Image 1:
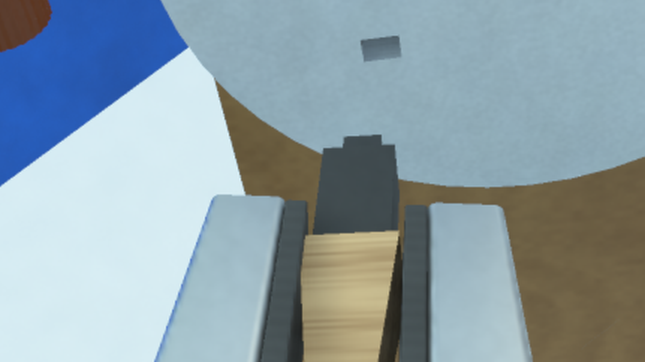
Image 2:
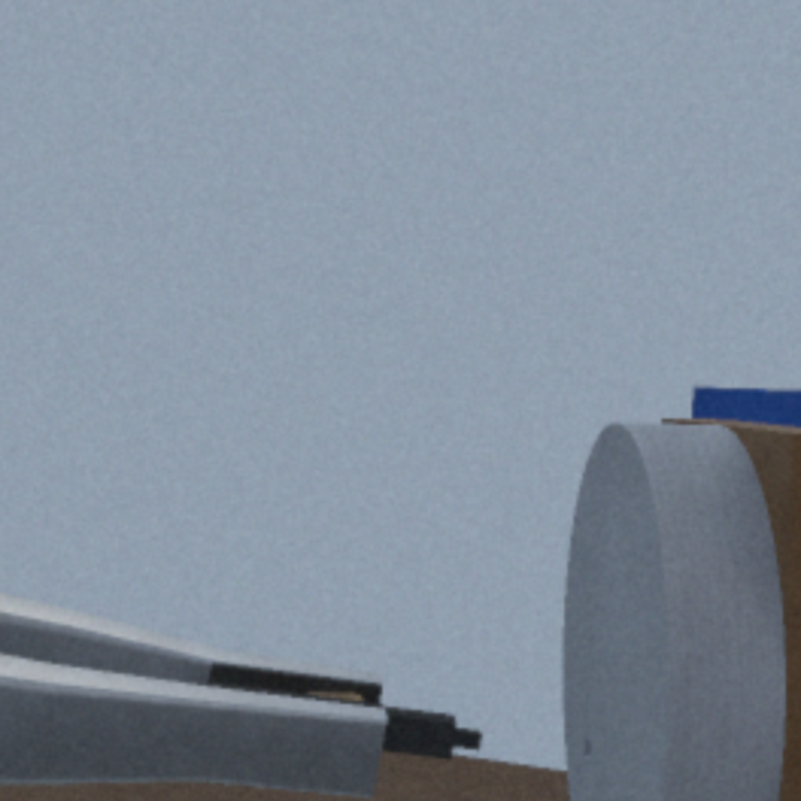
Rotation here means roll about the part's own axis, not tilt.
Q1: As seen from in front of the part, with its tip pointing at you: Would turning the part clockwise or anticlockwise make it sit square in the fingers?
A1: anticlockwise

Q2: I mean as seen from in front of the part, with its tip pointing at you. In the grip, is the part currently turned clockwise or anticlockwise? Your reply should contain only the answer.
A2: clockwise

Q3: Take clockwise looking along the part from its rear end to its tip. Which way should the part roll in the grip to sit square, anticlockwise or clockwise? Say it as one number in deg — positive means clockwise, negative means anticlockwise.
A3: 6
